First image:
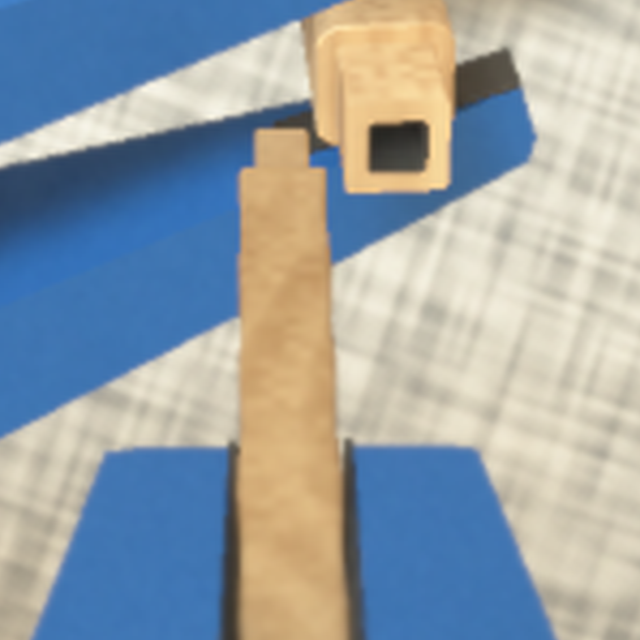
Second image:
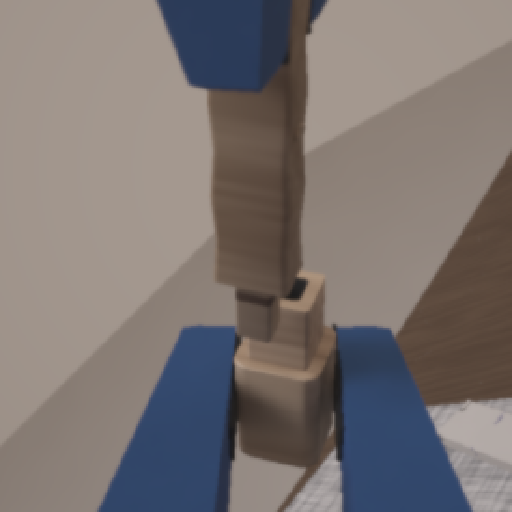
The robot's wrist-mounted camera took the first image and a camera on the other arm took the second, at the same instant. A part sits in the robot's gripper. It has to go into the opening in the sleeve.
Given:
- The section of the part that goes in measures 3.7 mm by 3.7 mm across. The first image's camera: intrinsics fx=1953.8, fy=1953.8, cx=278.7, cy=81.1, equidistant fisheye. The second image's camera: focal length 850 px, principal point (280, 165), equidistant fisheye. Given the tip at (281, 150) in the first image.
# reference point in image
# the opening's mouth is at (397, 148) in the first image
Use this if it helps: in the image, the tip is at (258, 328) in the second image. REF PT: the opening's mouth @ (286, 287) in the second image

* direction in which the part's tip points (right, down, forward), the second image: [-0.01, 0.85, 0.52]
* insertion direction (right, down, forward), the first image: [-0.06, -0.51, 0.86]
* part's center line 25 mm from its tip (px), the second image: (258, 116)
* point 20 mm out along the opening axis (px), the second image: (285, 126)
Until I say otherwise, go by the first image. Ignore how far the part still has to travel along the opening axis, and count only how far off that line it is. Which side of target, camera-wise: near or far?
Near.
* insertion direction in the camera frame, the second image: [0.01, 0.88, 0.47]
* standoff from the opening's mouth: 0 mm
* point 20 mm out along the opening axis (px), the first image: (433, 319)
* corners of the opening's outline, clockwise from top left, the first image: (369, 124), (428, 121), (426, 171), (368, 173)
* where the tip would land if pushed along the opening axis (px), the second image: (258, 330)
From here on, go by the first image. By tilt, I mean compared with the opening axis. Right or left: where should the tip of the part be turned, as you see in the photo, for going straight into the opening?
left
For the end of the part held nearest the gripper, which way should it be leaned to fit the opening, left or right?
right
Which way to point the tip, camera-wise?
Away from the camera.
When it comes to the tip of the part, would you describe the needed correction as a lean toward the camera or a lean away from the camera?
Away
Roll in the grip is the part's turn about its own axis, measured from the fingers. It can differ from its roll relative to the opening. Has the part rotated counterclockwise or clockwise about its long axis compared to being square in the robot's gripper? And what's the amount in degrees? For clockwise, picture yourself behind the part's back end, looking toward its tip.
0 degrees
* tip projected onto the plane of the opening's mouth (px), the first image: (281, 147)
